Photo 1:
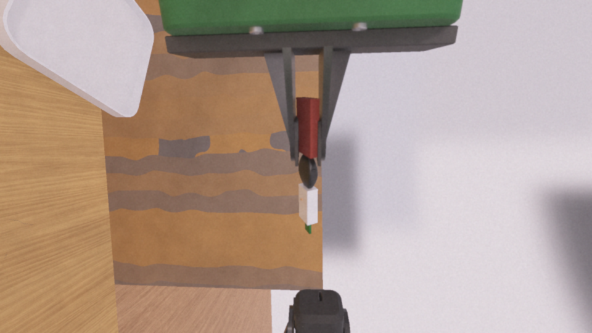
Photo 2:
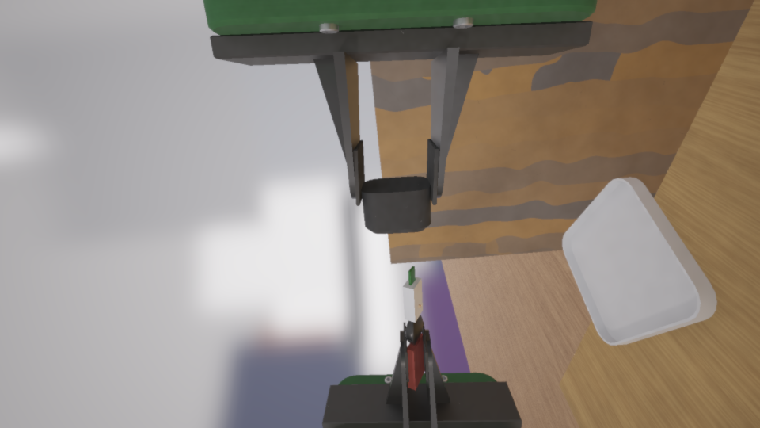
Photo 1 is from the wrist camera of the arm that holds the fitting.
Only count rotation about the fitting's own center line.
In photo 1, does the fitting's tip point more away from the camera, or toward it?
away
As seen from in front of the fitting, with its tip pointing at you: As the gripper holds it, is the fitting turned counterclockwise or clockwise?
clockwise
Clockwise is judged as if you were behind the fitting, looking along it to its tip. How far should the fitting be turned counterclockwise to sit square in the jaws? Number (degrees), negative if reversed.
-26
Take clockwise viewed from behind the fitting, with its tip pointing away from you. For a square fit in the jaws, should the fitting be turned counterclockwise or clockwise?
clockwise
